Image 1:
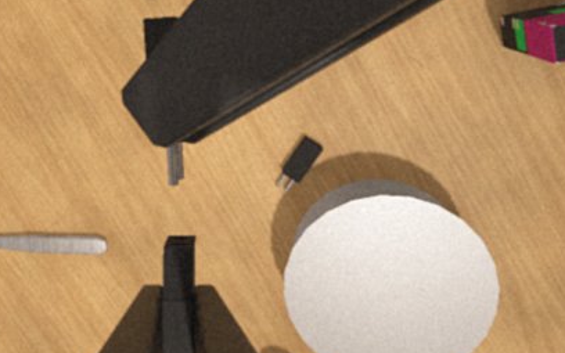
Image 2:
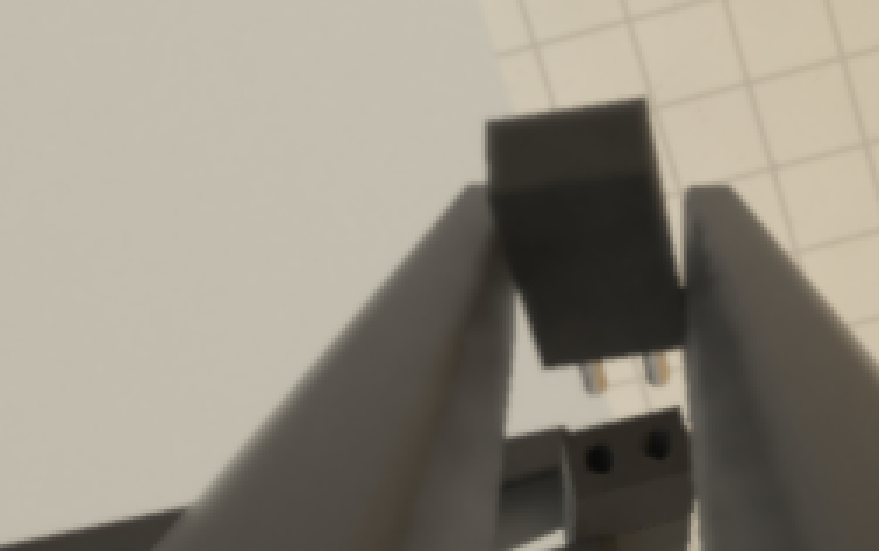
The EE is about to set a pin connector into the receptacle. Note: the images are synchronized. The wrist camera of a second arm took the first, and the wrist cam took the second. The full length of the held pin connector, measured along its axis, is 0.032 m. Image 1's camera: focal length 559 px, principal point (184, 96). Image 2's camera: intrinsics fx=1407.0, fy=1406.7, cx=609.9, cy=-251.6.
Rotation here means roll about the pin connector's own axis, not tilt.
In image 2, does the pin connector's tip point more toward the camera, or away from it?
away
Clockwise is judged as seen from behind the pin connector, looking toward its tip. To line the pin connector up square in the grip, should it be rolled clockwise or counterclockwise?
clockwise
